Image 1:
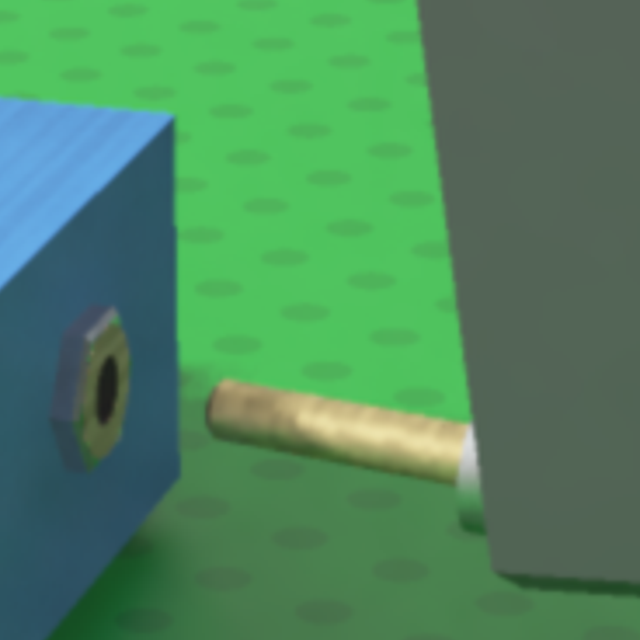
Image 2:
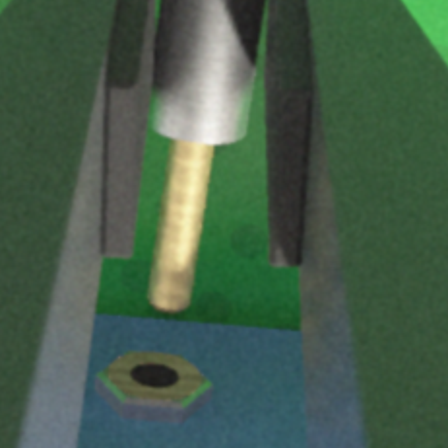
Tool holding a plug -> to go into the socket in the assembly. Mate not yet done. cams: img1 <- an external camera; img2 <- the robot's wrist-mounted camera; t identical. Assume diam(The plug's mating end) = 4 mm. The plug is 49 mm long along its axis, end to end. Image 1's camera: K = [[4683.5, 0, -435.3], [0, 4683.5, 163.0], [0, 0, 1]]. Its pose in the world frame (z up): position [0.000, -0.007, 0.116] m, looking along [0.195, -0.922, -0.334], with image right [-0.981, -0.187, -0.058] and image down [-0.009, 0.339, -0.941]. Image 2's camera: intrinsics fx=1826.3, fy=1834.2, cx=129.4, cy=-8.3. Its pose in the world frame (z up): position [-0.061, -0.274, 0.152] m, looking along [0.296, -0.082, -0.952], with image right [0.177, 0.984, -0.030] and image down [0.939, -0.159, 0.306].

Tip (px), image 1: (212, 407)
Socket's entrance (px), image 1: (106, 390)
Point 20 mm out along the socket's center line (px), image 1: (404, 426)
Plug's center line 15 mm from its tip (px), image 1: (435, 450)
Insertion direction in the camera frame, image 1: [-0.90, -0.09, 0.42]
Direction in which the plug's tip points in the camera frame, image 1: [-0.88, -0.16, 0.45]
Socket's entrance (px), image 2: (154, 375)
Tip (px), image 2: (167, 305)
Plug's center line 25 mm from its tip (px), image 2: (205, 52)
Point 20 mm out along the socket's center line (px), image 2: (172, 182)
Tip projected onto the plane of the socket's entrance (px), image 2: (161, 376)
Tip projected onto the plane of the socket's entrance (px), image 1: (103, 394)
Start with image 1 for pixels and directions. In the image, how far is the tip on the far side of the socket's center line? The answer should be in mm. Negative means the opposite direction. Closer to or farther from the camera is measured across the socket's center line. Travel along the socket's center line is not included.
-0.6
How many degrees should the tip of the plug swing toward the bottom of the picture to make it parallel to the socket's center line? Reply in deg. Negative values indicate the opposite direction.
4
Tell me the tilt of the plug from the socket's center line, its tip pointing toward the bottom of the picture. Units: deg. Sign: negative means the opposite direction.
-4
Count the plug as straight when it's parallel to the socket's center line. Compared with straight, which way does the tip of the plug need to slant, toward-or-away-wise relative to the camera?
Toward the camera
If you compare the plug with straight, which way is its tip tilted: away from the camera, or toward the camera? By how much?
Away from the camera, 2 degrees
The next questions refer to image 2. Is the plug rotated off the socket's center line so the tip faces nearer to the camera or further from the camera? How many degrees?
Nearer, 3°
